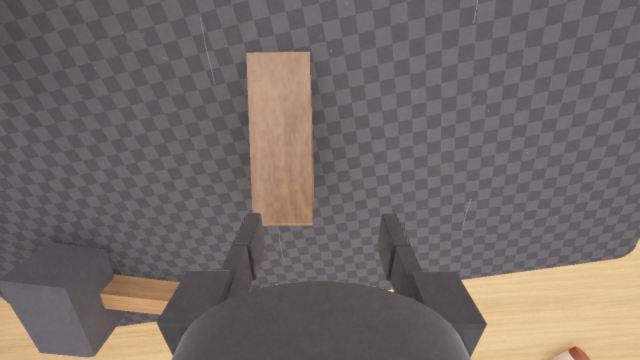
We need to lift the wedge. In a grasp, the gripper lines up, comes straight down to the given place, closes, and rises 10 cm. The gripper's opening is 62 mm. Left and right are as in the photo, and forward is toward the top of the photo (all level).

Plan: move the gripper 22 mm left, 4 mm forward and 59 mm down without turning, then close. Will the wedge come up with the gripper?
Yes.
